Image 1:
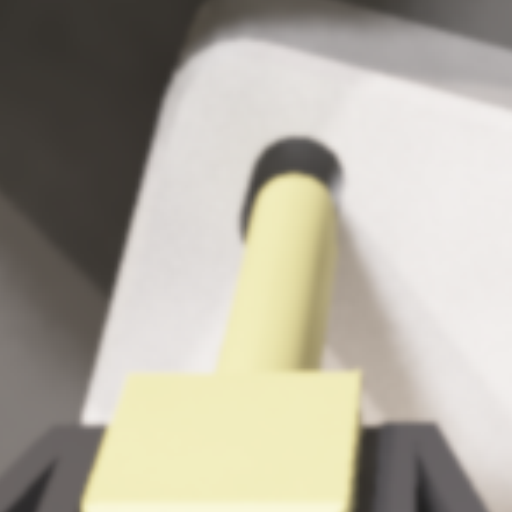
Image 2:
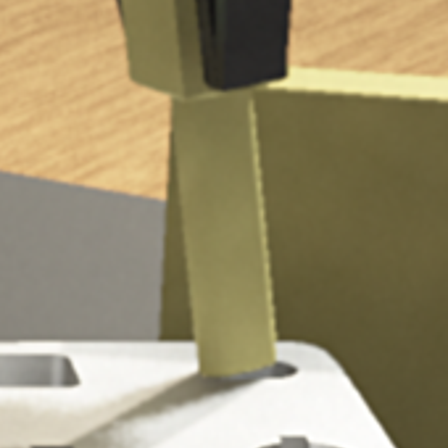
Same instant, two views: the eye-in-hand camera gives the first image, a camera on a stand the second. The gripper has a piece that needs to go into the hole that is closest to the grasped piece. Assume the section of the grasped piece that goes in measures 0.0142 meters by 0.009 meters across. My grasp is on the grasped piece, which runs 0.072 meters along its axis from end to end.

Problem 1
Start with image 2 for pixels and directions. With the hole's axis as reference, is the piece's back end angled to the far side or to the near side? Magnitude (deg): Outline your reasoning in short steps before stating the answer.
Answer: If it were straight, the piece would be seen about 72° from end-on
It's seen about 72° from end-on
Its back end leans 72 - 72 = 0°
=> 0°
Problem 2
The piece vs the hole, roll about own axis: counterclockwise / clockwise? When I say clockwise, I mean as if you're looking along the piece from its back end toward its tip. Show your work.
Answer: Across its tip, its midline runs from (201, 375) to (273, 356)
Matched to the hole, that would run from (197, 371) to (278, 359)
So it's rolled about 18° counterclockwise
=> Counterclockwise
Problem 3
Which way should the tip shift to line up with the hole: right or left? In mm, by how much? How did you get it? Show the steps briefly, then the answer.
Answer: Tip at (237, 365), hole at (252, 369)
Gap along the axis ≈ 1.1 mm
Pushed straight in, it lands at (237, 372)
Its miss has a component of 14.5 px left
Scale that way ≈ 5.86 px/mm
Offset = 14.5 / 5.86 = 2.5 mm
=> 2.5 mm right
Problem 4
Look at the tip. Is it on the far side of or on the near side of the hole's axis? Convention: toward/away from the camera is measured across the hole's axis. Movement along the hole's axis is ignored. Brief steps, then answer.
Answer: Image 2: tip at (237, 365), hole at (252, 369)
Image 1: tip at (297, 232), hole at (292, 203)
Let g be the gap along the axis, d the offset away from image 2's camera, and s the offset to the right in image 2
s ≈ -2.5 mm
In image 2 it looks 0.4 mm out along the axis: 0.95 g + 0.31 d = 0.4
In image 1 it looks 0.7 mm across the axis (right is positive): -0.9 d + 0.43 s = 0.7
Solving: g = 1.1 mm, d = -2.0 mm
=> Near side
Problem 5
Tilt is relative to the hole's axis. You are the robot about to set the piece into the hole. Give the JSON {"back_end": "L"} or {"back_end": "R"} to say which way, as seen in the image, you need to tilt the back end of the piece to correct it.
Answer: {"back_end": "R"}
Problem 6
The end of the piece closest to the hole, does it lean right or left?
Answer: It leans right.
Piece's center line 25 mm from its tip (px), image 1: (277, 335)
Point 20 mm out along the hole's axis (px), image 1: (290, 257)
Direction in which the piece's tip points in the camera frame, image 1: [0.00, -0.45, 0.89]
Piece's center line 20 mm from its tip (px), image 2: (226, 253)
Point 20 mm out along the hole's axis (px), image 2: (259, 257)
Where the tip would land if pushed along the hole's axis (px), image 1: (297, 229)
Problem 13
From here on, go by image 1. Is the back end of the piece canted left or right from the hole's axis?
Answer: Left
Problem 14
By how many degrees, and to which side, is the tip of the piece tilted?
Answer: 4° to the right
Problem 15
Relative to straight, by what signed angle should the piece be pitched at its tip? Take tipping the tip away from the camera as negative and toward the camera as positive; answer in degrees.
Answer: -8°
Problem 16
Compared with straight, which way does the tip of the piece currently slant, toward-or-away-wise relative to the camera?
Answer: Toward the camera
